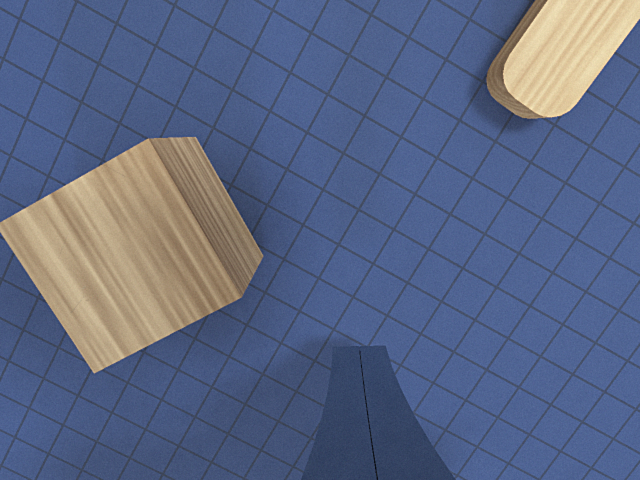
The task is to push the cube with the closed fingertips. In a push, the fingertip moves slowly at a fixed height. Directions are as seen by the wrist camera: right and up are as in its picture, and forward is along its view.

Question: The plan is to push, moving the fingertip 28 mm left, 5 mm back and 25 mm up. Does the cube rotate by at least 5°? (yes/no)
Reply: yes
